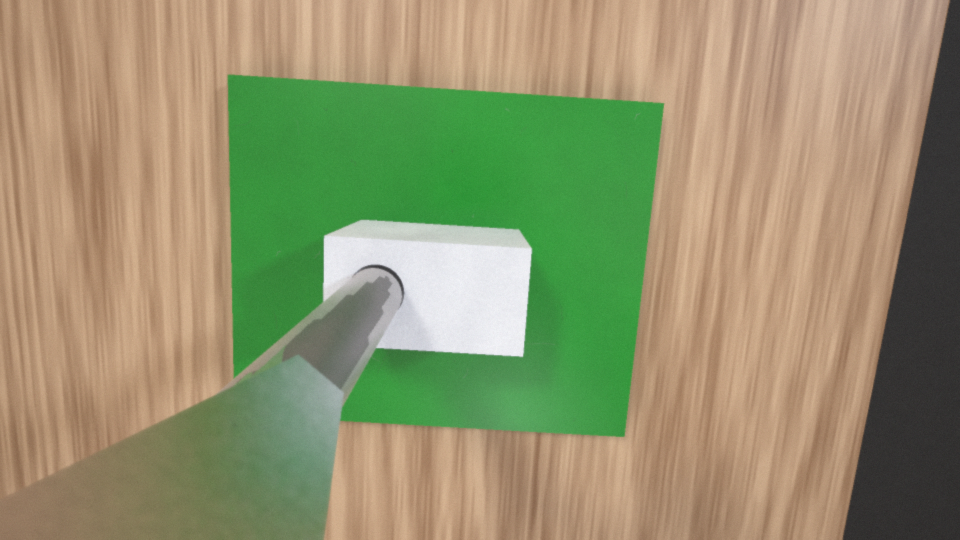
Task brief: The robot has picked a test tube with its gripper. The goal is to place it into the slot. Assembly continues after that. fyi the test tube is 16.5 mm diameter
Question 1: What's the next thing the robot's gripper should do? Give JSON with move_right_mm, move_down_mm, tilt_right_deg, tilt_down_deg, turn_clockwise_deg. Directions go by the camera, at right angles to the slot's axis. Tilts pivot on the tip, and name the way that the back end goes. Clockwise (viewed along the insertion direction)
{"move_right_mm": -0.3, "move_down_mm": 0.1, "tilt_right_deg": 0, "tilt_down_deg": 0, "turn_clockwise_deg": 0}

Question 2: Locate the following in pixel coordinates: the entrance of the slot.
(376, 291)

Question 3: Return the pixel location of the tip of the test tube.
(374, 294)

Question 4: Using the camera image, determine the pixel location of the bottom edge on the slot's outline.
(377, 319)

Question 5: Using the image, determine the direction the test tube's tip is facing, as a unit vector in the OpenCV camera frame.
[0.00, -0.18, 0.98]

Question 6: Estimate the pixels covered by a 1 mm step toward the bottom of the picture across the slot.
3.2

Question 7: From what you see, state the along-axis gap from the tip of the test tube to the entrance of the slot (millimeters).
4 mm

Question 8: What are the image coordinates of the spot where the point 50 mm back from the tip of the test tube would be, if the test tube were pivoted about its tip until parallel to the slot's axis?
(330, 348)

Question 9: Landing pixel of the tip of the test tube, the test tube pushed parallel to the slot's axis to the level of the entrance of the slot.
(377, 291)
